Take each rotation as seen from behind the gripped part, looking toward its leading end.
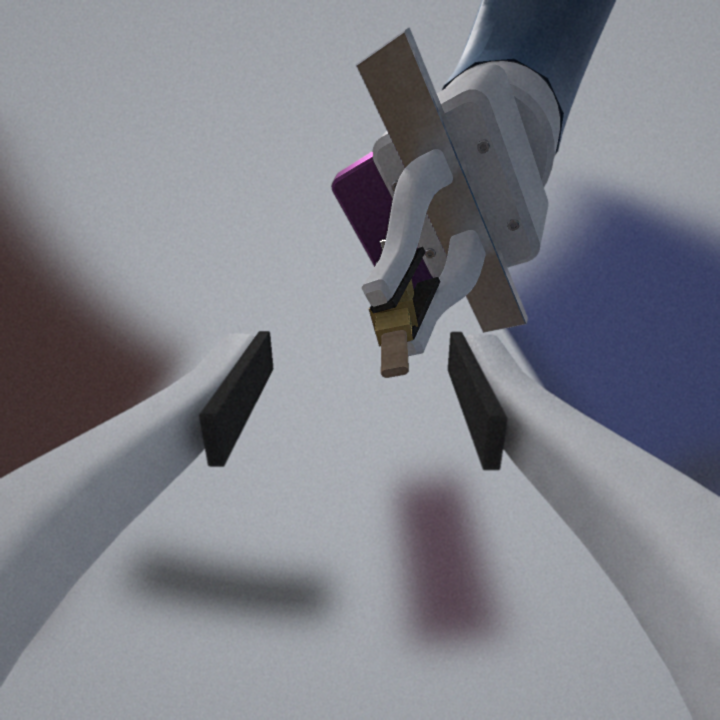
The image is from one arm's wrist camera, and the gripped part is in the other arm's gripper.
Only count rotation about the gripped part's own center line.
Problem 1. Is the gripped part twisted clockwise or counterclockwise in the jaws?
Counterclockwise
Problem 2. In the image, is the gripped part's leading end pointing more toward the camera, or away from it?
Toward
